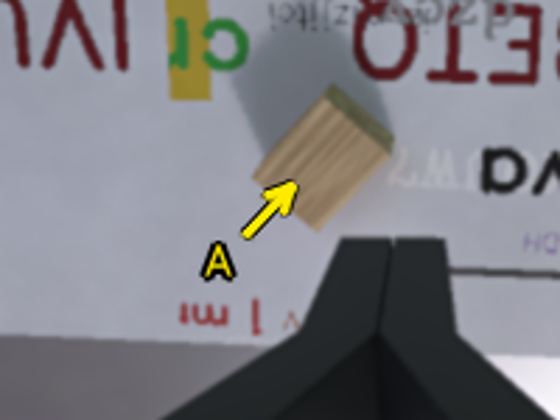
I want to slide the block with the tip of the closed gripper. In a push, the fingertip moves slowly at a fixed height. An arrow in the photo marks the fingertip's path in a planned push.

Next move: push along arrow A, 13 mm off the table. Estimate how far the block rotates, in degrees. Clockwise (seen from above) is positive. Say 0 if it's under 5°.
0
